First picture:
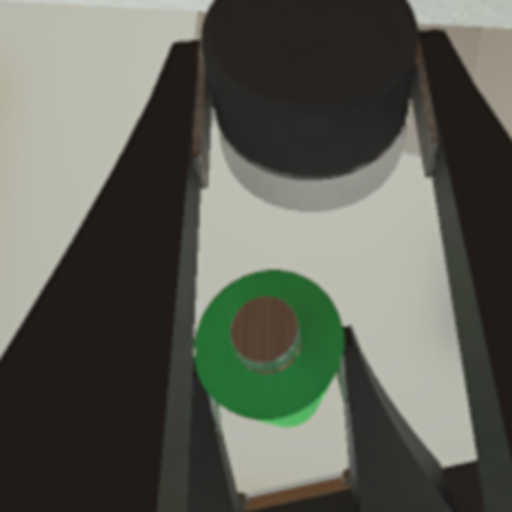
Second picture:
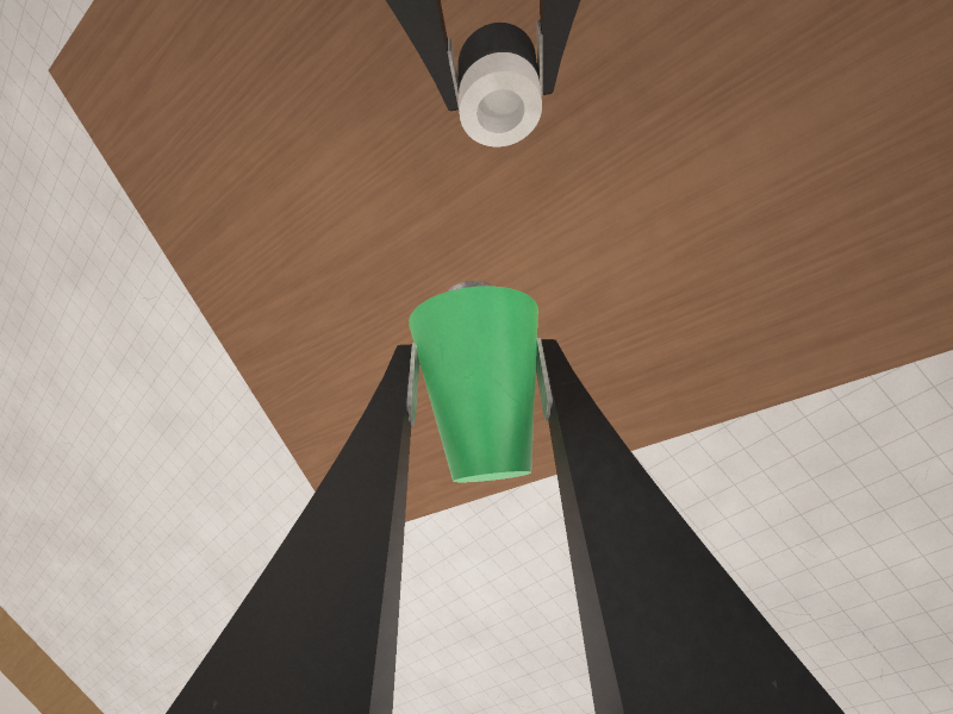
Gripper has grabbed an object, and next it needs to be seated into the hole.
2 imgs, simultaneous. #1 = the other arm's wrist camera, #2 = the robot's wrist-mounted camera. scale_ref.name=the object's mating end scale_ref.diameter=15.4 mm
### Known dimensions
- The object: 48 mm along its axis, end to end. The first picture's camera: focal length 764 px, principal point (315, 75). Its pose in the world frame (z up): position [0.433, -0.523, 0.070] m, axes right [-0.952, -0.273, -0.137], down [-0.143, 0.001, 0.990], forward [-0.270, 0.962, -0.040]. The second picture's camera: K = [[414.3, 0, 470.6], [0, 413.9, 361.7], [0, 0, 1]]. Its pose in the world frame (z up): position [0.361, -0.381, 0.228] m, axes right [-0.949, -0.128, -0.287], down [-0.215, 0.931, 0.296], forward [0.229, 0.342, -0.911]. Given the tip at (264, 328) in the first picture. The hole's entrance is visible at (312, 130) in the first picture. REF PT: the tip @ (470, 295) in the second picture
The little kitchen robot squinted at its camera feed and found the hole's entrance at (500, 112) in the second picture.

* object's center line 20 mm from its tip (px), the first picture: (275, 357)
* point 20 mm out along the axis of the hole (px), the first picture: (314, 196)
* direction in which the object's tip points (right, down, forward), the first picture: [-0.08, -0.61, -0.78]
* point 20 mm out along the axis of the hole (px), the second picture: (504, 158)
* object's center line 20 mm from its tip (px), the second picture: (478, 363)
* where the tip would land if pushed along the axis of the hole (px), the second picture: (463, 108)
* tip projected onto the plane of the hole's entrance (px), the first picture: (232, 155)
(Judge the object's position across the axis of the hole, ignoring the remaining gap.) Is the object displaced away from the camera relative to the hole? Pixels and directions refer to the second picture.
No
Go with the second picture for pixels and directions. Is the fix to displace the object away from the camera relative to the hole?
Yes
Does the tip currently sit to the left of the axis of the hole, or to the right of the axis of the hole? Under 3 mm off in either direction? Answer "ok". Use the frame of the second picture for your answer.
left
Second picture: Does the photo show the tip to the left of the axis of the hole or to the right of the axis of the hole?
left
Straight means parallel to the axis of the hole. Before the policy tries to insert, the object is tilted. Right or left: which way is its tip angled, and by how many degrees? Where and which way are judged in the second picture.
Left, 4 degrees
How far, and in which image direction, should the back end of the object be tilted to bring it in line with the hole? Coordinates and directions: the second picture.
4° to the left
